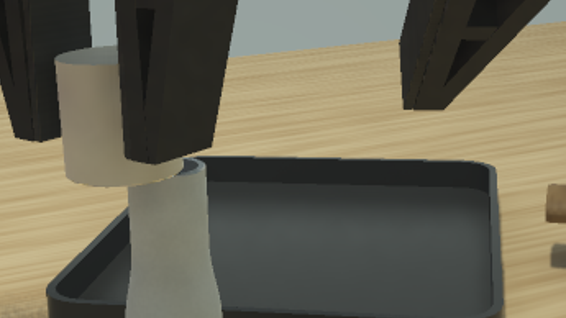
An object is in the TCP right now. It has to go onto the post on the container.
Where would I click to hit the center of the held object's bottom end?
(124, 171)

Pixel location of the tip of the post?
(166, 166)

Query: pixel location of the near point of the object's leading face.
(124, 187)

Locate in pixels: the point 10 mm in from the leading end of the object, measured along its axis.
(120, 110)

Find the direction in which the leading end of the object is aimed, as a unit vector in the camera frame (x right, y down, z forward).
[0.05, 0.97, 0.26]

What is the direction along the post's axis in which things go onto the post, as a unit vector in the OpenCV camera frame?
[0.04, 0.97, 0.25]

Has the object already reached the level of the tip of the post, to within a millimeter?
Yes

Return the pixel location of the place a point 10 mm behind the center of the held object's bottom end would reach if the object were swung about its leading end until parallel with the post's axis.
(121, 110)

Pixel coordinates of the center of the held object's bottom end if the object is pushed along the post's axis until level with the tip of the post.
(125, 172)

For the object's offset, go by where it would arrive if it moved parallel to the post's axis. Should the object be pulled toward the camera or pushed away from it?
pushed

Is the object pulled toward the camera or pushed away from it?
pulled

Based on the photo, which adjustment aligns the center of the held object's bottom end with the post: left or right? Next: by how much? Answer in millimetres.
6.7 mm right

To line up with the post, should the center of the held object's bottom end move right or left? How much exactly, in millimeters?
6.7 mm right

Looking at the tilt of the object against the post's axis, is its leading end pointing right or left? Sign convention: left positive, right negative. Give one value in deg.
-1

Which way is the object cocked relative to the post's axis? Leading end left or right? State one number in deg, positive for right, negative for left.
1
